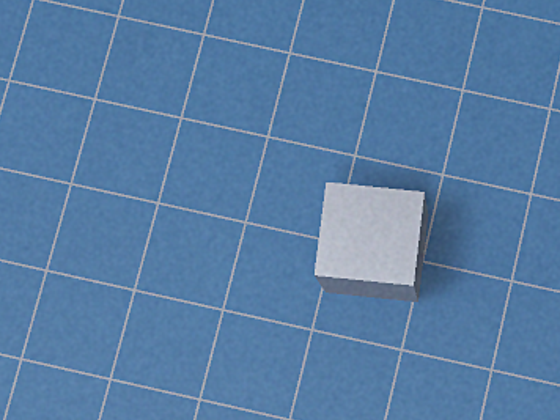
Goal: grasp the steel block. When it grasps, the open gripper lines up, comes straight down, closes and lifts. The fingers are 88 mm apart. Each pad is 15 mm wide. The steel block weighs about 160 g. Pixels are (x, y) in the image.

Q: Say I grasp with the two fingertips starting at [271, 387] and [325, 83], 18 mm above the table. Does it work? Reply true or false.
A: false
